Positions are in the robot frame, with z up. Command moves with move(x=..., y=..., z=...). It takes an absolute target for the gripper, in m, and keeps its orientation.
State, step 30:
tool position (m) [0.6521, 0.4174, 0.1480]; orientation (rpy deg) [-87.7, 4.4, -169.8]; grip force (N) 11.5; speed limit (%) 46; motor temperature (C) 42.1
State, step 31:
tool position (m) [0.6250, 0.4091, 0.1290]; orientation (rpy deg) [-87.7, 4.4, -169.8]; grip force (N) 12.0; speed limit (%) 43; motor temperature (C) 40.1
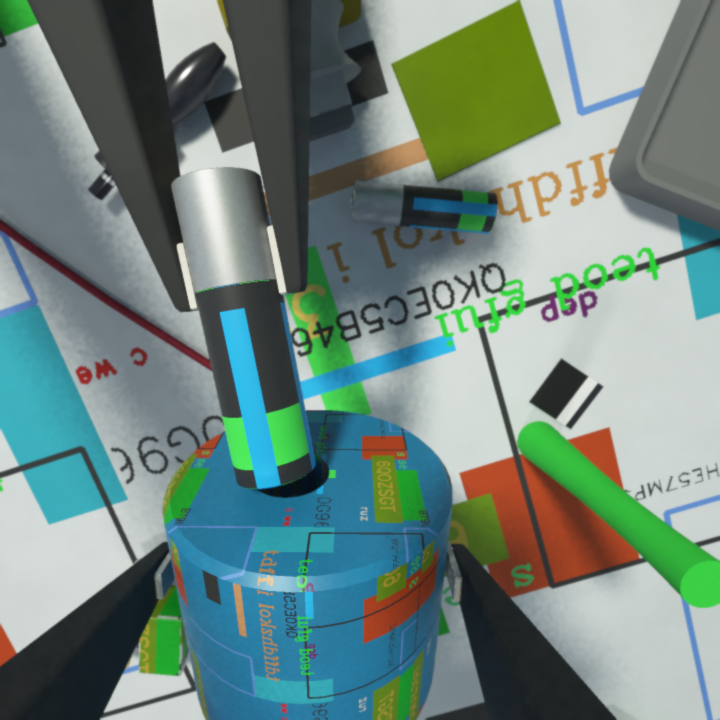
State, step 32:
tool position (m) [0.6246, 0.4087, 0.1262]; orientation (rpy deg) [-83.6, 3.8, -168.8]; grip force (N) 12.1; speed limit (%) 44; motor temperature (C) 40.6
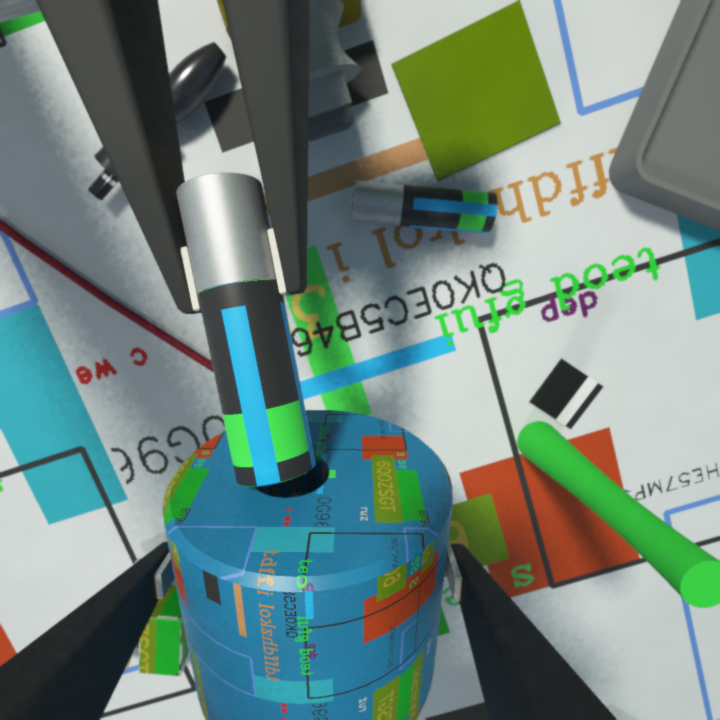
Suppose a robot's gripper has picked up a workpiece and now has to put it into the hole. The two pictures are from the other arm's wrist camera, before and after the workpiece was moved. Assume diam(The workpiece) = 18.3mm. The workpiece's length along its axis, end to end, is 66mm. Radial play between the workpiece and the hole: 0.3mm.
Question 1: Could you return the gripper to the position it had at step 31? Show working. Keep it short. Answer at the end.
Now at [0.6246, 0.4087, 0.1262]
Move by [0.0004, 0.0004, 0.0028]
x: 0.6246 + 0.0004 = 0.6250
y: 0.4087 + 0.0004 = 0.4091
z: 0.1262 + 0.0028 = 0.1290
Answer: move(x=0.6250, y=0.4091, z=0.1290)
